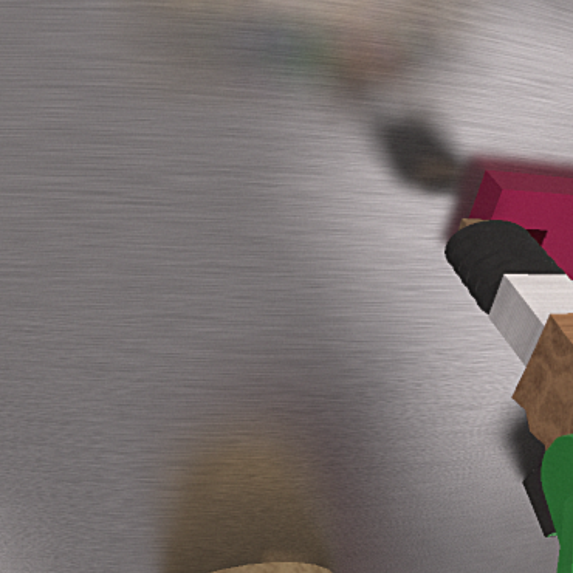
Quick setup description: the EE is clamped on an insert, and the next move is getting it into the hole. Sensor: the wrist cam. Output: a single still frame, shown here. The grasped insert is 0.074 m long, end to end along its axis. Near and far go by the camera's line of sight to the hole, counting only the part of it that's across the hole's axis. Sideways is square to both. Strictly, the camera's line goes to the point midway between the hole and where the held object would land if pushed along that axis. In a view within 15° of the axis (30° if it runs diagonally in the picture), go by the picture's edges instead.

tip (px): [476, 232]
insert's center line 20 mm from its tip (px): [520, 286]
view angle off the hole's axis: 50°
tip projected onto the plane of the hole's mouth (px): [474, 228]
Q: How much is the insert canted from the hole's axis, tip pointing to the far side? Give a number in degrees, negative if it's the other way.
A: 6
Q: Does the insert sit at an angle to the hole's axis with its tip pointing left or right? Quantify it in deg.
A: left, 3°
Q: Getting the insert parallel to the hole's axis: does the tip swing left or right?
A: right
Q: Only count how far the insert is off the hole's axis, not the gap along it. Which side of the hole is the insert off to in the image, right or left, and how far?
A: Left, 7.5 mm
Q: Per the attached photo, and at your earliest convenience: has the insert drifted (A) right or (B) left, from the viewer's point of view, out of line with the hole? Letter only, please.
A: B
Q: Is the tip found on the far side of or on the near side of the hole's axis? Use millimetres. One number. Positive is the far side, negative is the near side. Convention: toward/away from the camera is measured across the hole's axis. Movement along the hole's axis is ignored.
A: -14.5
